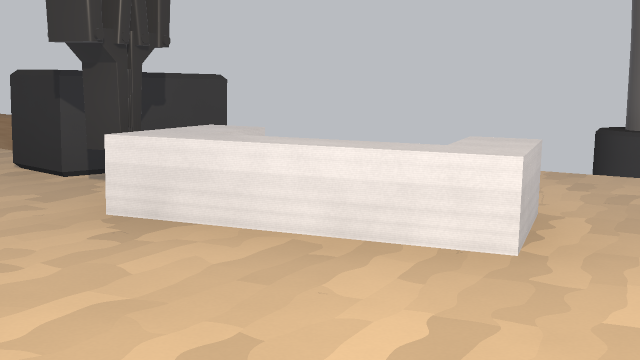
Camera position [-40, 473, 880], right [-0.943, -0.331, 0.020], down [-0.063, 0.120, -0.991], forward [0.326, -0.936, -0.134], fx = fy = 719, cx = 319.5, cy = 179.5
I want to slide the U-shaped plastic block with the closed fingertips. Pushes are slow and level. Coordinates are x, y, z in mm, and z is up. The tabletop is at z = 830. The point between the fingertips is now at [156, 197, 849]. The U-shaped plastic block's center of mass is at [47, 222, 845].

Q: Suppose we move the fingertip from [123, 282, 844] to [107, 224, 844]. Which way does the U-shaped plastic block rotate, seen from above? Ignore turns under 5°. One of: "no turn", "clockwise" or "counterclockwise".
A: clockwise
